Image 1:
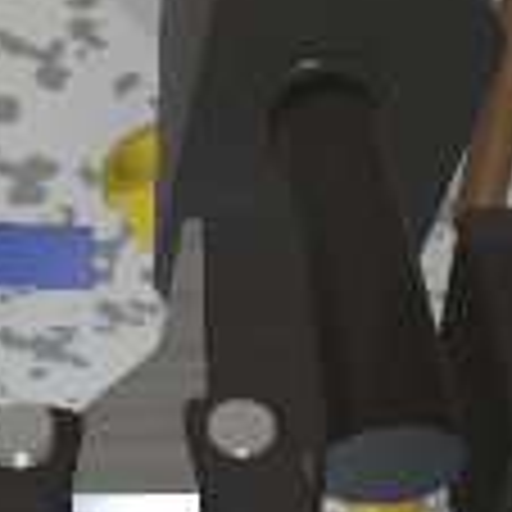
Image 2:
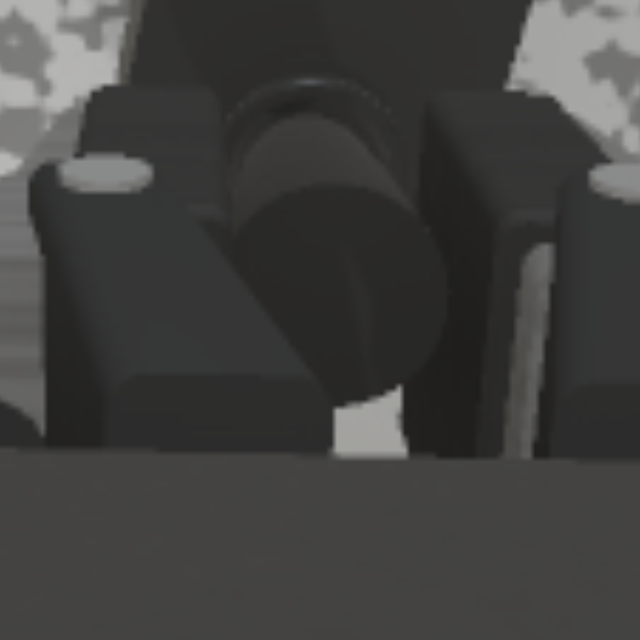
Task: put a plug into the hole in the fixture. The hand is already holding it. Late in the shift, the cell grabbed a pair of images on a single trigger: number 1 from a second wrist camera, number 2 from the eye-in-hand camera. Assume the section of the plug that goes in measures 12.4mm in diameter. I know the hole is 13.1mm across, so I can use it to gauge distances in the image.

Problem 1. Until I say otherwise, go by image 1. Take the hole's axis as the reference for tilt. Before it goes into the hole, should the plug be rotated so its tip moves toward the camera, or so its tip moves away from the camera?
It should be rotated so its tip moves away from the camera.
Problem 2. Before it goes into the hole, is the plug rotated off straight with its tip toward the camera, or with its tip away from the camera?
It's rotated with its tip toward the camera.
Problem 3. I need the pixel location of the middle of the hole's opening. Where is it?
(325,125)
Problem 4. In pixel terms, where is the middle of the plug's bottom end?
(328,130)
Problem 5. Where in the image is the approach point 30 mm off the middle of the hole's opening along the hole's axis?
(355,327)
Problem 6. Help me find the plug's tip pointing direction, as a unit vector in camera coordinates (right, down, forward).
[-0.05, -0.77, 0.64]
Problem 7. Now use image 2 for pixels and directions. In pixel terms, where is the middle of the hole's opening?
(309,175)
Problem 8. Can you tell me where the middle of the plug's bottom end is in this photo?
(306,180)
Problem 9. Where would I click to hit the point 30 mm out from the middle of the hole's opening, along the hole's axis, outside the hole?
(346,323)
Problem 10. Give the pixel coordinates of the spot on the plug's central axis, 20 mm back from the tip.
(317,228)
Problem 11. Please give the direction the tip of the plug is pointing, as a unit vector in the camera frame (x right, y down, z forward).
[0.08, -0.22, 0.97]
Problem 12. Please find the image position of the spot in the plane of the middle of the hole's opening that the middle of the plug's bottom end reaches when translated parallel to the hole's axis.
(305,176)
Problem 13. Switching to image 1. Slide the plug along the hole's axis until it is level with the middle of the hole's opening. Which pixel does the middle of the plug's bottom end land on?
(327,125)
